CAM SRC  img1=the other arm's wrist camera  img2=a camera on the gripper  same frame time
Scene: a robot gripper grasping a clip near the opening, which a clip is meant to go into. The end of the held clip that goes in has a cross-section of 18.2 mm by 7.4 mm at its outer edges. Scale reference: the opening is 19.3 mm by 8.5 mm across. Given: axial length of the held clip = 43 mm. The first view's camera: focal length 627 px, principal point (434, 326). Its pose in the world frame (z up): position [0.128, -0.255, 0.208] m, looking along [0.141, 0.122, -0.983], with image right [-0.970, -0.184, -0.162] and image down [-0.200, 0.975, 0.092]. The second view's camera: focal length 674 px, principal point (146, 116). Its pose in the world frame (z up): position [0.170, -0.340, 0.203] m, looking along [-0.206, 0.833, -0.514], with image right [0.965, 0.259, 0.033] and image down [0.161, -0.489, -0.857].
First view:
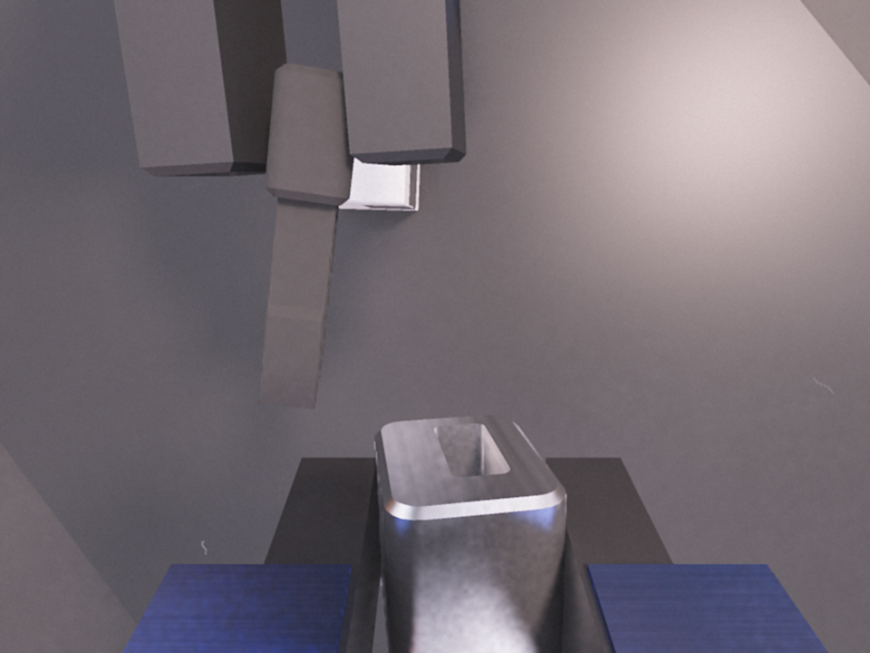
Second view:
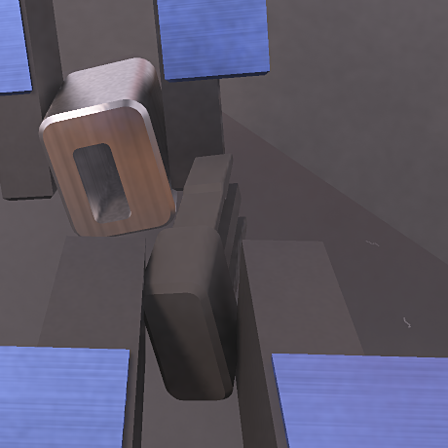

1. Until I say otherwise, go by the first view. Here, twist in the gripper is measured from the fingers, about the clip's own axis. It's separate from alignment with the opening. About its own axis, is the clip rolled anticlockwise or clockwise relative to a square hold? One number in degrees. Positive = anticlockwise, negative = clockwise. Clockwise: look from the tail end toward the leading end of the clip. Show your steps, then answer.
Across its leading end, its midline runs from (266, 386) to (317, 390)
Square in the fingers, that would run from (267, 384) to (316, 392)
So it's rolled about 15° anticlockwise
Answer: 15
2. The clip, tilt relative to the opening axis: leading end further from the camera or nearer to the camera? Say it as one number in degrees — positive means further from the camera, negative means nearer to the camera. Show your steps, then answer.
If it were straight, the clip would be seen about 72° from end-on
It's seen about 73° from end-on
Its tail end leans 73 - 72 = 1° further from the camera, so its leading end points nearer to the camera
Answer: -1
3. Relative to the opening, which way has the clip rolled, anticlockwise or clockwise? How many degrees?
1° clockwise
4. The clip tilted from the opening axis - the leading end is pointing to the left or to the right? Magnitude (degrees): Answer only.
9° left
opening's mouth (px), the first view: (469, 447)
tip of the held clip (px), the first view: (292, 388)
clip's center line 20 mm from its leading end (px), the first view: (306, 251)
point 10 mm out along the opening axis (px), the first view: (468, 385)
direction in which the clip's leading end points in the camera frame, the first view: [-0.14, 0.97, 0.18]
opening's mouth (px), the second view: (102, 184)
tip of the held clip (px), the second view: (221, 191)
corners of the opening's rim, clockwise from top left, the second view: (70, 150), (108, 141), (132, 217), (96, 224)
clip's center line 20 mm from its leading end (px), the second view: (207, 252)
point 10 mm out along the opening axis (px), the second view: (96, 208)
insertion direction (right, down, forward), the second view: [0.07, -0.40, 0.92]
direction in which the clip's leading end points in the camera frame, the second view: [0.22, -0.44, 0.87]
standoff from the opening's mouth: 10.8 mm
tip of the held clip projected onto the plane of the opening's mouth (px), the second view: (219, 165)
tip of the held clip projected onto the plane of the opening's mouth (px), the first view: (297, 457)
